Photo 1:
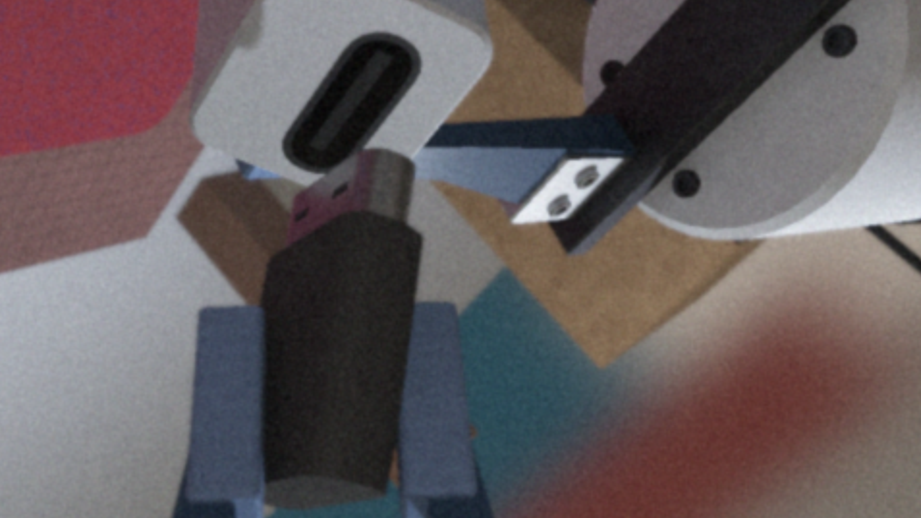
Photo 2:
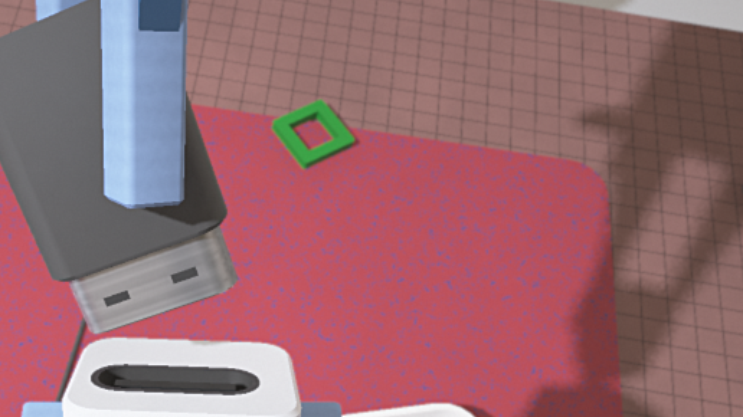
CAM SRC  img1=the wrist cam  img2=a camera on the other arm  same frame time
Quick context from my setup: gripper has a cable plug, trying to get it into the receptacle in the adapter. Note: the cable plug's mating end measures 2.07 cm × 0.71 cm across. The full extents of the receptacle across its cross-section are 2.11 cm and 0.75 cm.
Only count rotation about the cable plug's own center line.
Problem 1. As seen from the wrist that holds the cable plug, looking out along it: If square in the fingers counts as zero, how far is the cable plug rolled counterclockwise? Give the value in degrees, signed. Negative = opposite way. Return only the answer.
-29.4
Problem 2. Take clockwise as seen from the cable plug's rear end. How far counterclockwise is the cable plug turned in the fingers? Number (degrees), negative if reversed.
-29.4
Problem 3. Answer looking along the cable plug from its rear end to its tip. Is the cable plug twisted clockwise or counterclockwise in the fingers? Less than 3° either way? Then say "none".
Clockwise
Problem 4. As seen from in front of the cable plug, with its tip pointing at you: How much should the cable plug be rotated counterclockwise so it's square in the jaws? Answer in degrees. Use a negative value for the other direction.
-29.4
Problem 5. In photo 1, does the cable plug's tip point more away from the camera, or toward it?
Away
